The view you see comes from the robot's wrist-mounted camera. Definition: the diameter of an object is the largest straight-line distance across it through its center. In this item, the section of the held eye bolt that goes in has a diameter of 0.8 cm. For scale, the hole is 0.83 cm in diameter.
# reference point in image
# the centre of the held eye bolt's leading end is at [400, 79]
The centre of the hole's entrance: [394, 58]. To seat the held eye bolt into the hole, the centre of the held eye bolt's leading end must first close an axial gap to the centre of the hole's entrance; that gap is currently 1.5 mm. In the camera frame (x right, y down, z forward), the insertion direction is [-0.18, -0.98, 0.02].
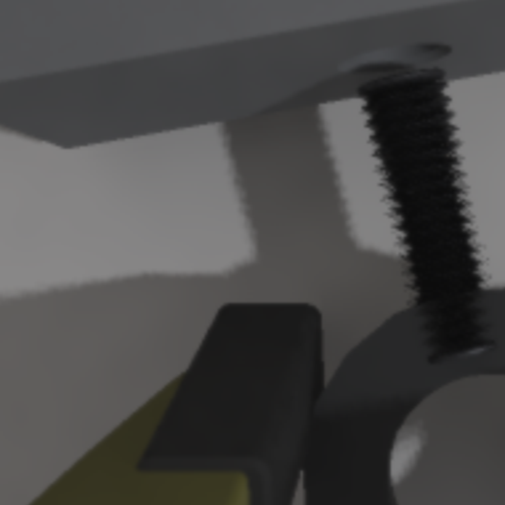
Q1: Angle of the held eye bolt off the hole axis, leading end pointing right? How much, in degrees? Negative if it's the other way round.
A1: -2.7

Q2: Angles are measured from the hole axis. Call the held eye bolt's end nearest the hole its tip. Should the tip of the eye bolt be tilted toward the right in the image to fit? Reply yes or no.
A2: yes

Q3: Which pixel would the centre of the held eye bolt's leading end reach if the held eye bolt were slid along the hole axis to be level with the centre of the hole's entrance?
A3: [397, 62]

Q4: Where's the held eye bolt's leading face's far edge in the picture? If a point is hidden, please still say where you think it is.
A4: [401, 84]

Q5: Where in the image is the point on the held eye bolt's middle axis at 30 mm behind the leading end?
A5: [479, 423]

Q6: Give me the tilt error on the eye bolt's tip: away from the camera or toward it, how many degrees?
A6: Toward the camera, 2.9°

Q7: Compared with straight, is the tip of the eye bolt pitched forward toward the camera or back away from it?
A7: The tip is pitched forward toward the camera.
